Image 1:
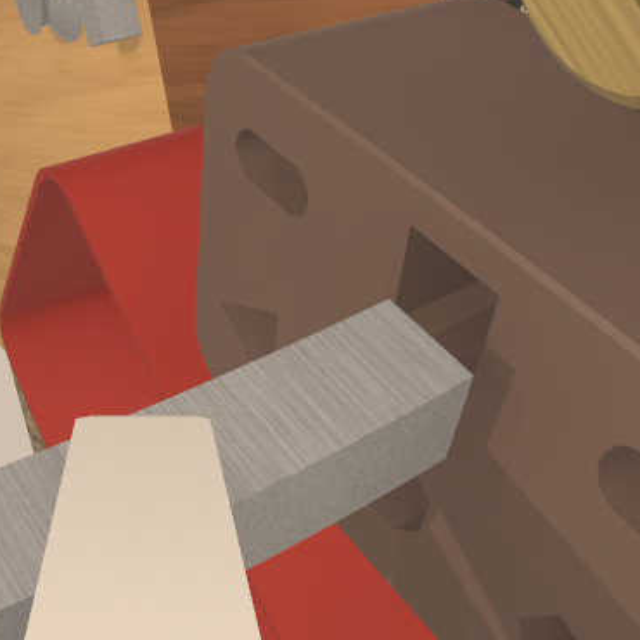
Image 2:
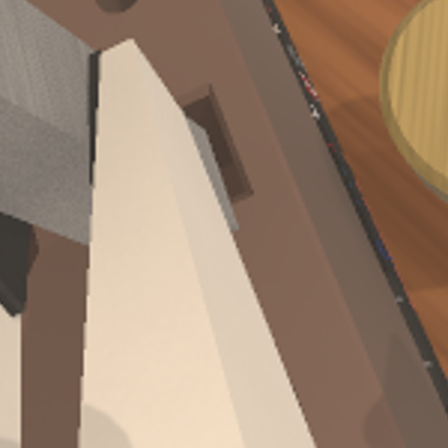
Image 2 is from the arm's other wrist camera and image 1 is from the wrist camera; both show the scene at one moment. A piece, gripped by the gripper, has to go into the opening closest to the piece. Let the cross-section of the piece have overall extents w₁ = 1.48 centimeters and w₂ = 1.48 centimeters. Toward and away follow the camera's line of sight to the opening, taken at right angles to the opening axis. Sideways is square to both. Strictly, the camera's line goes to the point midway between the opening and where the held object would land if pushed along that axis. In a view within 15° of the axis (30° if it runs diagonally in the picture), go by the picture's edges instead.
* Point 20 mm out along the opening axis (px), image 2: (127, 126)
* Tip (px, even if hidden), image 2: (177, 198)
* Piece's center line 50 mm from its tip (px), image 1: (36, 563)
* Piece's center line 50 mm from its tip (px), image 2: (9, 106)
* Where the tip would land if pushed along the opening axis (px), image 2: (201, 214)
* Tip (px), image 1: (420, 378)
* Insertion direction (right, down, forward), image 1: [0.88, -0.25, 0.40]
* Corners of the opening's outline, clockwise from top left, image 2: (116, 135), (205, 92), (243, 190), (147, 234)

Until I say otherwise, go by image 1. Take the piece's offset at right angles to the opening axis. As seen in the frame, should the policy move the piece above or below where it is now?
Above

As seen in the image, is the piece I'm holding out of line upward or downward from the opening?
downward
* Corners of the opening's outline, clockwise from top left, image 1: (403, 228), (491, 299), (462, 395), (384, 323)
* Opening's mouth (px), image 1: (433, 312)
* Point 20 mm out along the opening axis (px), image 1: (312, 367)
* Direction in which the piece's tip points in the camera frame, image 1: [0.87, -0.27, 0.41]
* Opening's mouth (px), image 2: (177, 161)

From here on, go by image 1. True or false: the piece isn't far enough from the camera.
True

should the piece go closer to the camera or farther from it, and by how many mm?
farther from the camera, 6 mm
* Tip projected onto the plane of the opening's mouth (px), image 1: (481, 347)

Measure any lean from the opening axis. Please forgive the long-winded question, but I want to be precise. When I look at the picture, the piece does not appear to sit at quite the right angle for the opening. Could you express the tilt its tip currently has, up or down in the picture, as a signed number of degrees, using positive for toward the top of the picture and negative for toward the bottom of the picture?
+1.6°
